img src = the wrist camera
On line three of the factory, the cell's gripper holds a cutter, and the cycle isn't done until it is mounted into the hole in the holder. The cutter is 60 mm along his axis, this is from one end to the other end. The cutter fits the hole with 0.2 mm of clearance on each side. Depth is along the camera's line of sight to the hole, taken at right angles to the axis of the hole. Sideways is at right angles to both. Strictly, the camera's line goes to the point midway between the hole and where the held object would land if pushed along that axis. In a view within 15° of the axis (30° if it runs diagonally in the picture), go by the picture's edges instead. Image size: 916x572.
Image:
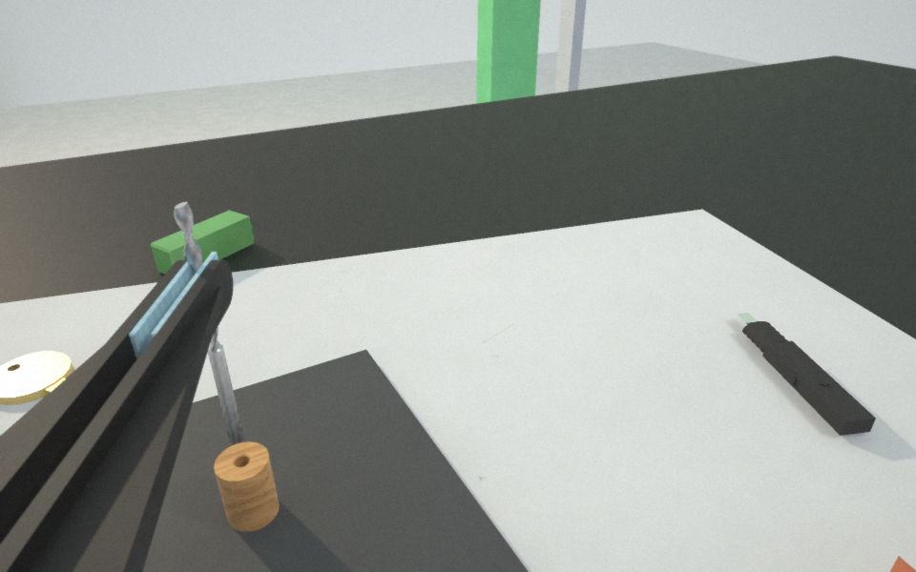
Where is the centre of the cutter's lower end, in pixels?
(237, 440)
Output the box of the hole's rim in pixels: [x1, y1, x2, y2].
[233, 455, 249, 466]
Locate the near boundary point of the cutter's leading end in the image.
(238, 444)
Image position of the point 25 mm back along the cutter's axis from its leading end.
(216, 354)
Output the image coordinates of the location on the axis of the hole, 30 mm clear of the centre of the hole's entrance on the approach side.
(217, 361)
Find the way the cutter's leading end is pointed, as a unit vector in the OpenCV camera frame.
[0.01, 0.87, 0.49]
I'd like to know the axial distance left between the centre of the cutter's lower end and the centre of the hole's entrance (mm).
6.6
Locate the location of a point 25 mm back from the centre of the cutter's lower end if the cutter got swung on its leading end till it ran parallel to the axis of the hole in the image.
(216, 354)
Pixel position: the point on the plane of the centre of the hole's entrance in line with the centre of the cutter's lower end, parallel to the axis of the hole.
(241, 460)
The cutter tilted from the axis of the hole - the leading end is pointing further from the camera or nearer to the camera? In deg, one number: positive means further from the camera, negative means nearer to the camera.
-0.4
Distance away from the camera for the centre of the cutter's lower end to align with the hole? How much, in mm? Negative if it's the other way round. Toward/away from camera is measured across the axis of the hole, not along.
-0.1
